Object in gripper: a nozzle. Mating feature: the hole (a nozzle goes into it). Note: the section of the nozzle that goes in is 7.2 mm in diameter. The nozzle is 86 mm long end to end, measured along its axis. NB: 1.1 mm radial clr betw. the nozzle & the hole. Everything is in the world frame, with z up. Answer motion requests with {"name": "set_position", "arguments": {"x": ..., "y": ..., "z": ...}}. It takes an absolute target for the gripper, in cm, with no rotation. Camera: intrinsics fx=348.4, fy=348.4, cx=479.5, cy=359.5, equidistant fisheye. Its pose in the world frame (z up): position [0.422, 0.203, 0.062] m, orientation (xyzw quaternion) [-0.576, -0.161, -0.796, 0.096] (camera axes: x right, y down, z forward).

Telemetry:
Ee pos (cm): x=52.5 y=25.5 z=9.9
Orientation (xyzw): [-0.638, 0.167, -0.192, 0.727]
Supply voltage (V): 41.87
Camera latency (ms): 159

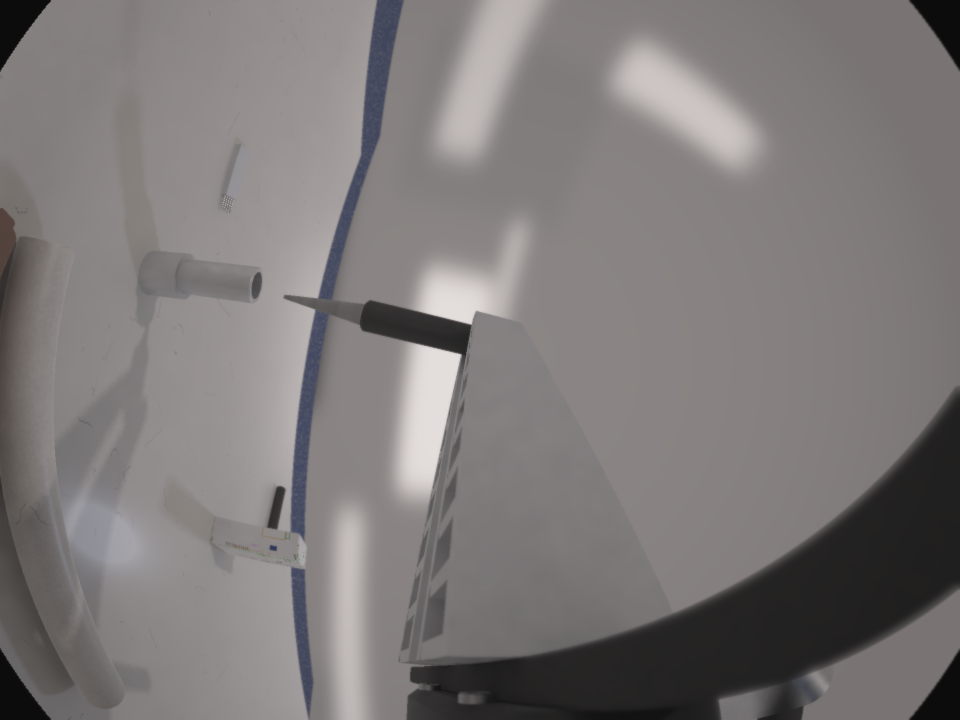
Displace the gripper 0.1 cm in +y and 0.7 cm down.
{"name": "set_position", "arguments": {"x": 52.5, "y": 25.6, "z": 9.2}}
